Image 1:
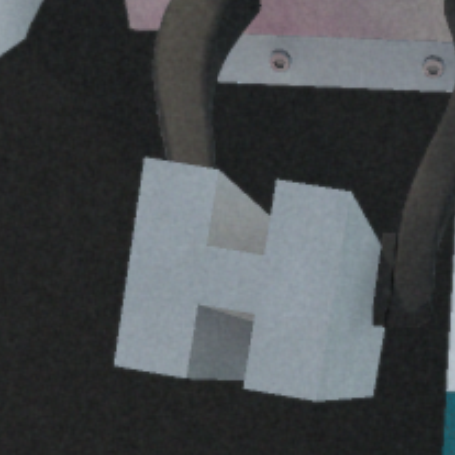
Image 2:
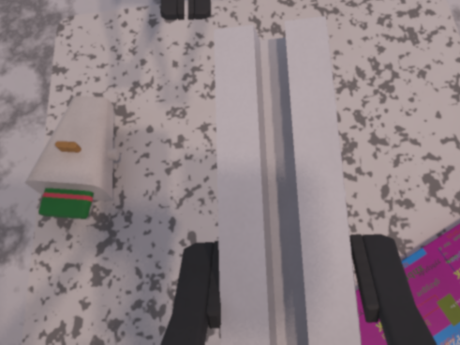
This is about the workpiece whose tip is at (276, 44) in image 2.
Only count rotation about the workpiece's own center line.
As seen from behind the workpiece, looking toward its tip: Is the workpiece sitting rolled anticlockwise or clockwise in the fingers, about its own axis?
anticlockwise
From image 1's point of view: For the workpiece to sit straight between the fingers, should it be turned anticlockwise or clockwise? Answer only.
anticlockwise
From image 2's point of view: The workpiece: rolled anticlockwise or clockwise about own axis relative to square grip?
anticlockwise
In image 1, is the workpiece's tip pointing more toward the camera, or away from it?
toward
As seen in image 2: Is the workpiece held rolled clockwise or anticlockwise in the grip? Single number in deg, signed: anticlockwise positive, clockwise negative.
6.7
